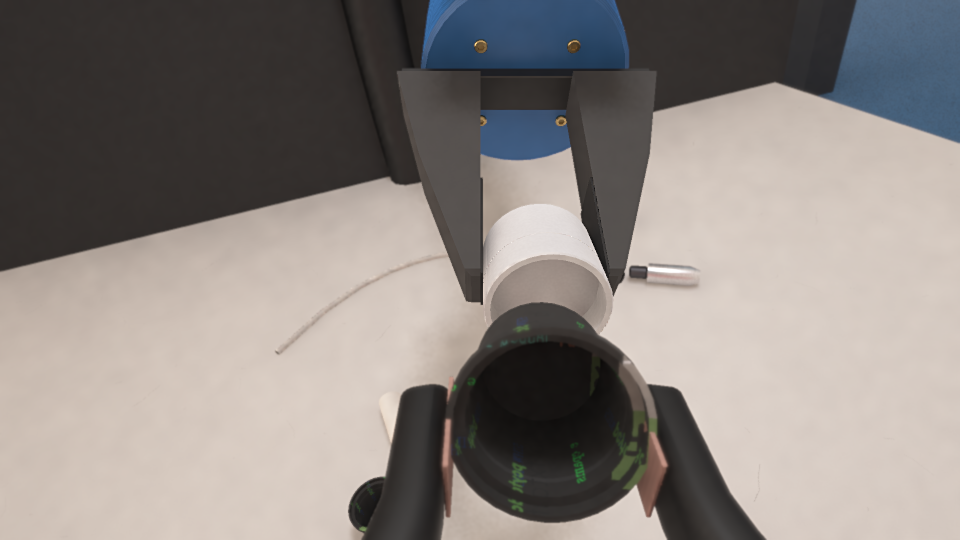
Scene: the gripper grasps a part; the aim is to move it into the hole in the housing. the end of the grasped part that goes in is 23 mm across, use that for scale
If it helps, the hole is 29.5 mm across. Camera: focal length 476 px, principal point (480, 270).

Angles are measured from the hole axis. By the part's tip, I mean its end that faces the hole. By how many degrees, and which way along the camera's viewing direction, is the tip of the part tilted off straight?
22° away from the camera
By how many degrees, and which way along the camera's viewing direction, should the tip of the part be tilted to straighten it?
22° toward the camera
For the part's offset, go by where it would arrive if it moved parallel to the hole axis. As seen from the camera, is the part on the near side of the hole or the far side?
near
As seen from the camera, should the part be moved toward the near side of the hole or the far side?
far
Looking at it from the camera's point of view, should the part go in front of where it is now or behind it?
behind
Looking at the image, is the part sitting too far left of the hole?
Yes
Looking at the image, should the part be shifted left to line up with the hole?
No
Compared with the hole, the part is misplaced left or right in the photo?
Left
